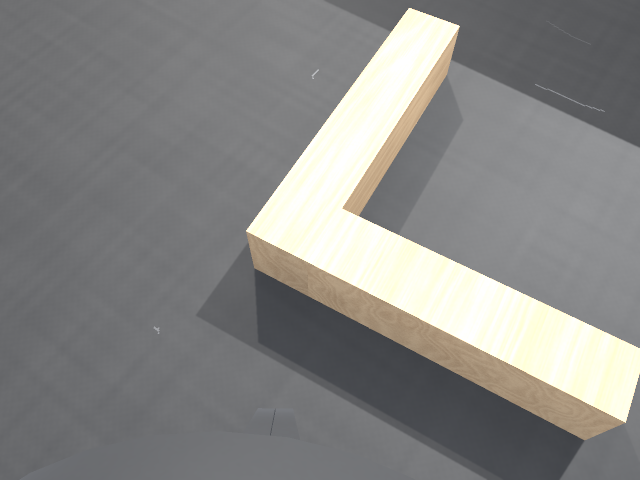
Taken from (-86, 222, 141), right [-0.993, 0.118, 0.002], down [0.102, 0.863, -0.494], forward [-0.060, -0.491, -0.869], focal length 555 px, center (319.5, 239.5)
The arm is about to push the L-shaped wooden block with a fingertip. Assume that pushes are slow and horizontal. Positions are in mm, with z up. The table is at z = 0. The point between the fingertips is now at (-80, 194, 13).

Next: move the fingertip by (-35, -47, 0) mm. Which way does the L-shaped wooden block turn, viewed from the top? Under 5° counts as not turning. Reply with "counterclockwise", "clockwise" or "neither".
neither

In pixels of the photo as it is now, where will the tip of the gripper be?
(392, 223)

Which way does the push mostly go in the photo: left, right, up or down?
up

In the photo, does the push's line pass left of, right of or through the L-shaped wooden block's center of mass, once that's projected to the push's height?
Through it
